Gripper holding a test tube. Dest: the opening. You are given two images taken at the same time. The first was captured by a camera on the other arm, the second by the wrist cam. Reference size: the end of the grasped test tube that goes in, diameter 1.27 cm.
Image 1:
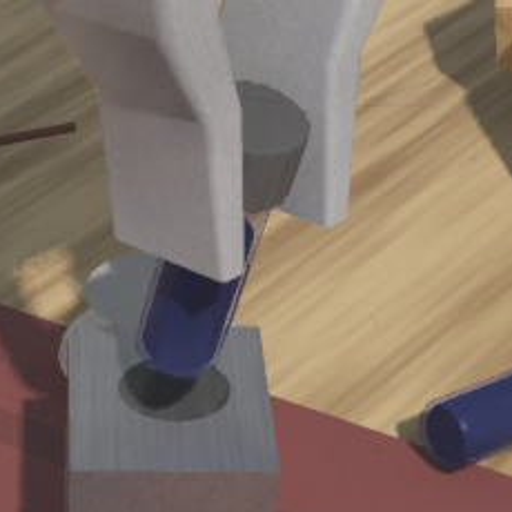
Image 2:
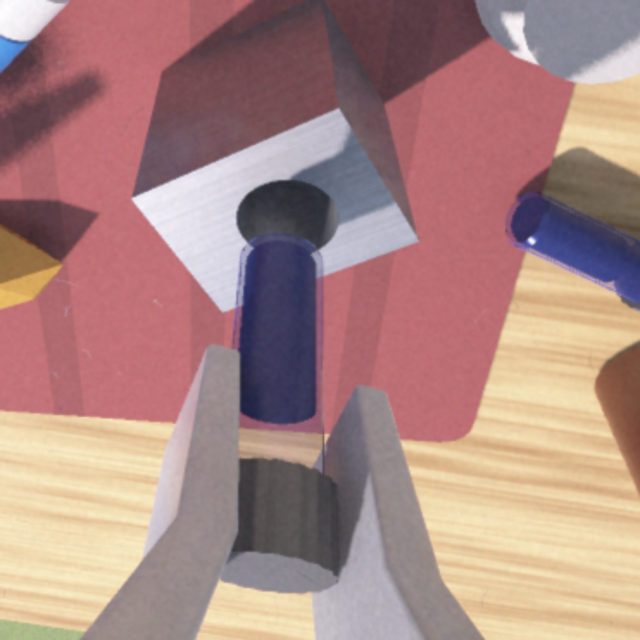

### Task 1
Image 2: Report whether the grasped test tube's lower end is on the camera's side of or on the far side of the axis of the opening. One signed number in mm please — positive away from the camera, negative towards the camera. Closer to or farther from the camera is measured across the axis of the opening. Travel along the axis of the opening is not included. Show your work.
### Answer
Image 2: tip at (281, 254), opening at (287, 219)
Image 1: tip at (176, 351), opening at (174, 388)
Let g be the gap along the axis, d the offset away from image 2's camera, and s the offset to the right in image 2
s ≈ -1.1 mm
In image 2 it looks 5.1 mm out along the axis: 0.67 g + 0.74 d = 5.1
In image 1 it looks 5.4 mm out along the axis: 0.82 g - 0.21 d + 0.53 s = 5.4
Solving: g = 7.4 mm, d = 0.2 mm
Final answer: 0.2

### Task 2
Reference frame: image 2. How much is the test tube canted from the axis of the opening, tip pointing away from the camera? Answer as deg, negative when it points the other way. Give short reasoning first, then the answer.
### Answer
If it were straight, the test tube would be seen about 45° from end-on
It's seen about 57° from end-on
Its back end leans 57 - 45 = 12° away from the camera, so its tip points towards the camera
Final answer: -12

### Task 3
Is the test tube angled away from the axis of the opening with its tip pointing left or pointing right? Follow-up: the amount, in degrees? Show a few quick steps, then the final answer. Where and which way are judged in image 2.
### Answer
Tip at (281, 254)
30 mm back along its center line: (272, 465)
If it were straight, that would be at (286, 439)
The difference has a component of 14.9 px left
At about 8.27 px/mm, that's 14.9 / 8.27 = 1.8 mm
Its back end leans asin(1.8 / 30) = 3° that way, so its tip points right
Final answer: 3° right
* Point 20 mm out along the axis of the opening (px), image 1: (182, 272)
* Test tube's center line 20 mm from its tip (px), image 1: (209, 245)
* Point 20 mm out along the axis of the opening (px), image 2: (290, 319)
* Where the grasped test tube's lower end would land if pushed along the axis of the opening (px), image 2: (280, 221)
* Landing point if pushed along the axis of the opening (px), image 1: (173, 392)

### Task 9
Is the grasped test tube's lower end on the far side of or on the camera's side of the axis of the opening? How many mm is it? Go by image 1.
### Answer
1.1 mm to the camera's side
